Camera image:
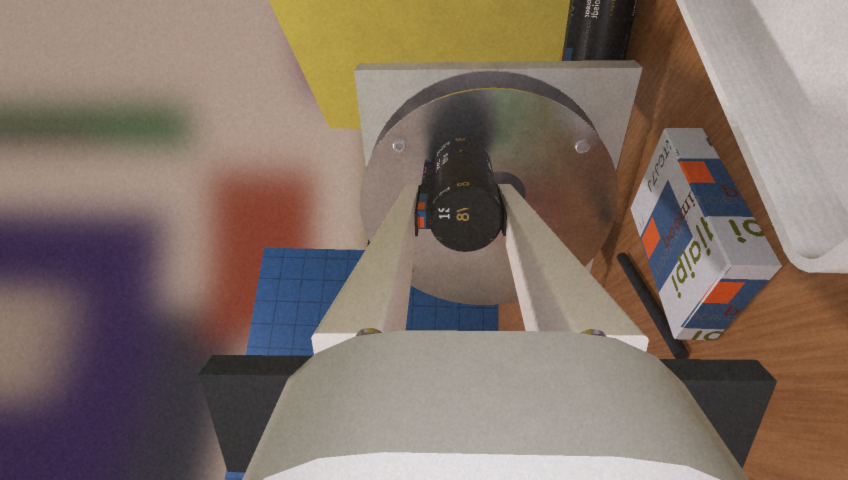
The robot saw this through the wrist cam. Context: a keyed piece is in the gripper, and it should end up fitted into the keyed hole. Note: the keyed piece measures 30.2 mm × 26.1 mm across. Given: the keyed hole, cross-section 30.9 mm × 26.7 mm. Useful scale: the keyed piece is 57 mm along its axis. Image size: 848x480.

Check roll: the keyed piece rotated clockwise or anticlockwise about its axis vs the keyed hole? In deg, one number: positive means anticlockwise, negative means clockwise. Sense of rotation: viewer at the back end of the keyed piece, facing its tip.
0.2
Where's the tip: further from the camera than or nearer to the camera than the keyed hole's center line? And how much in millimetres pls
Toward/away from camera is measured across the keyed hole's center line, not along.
20.3 mm nearer
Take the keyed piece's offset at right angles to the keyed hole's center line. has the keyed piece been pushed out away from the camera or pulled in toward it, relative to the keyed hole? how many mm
pulled in toward the camera, 20.3 mm
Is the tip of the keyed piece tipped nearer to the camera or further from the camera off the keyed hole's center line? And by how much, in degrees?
7.3° further
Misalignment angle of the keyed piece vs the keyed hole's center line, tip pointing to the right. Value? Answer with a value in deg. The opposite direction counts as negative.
-2.3
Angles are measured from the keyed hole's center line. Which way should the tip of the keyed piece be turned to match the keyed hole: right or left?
Right
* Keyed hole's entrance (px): [498, 195]
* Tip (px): [462, 164]
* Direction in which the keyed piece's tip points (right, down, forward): [0.05, -0.49, 0.87]
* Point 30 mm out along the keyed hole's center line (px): [501, 231]
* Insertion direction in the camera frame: [0.08, -0.60, 0.79]
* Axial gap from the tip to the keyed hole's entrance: 4.0 mm
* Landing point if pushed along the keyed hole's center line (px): [462, 160]
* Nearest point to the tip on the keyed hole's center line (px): [498, 199]
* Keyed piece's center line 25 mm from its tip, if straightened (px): [461, 192]
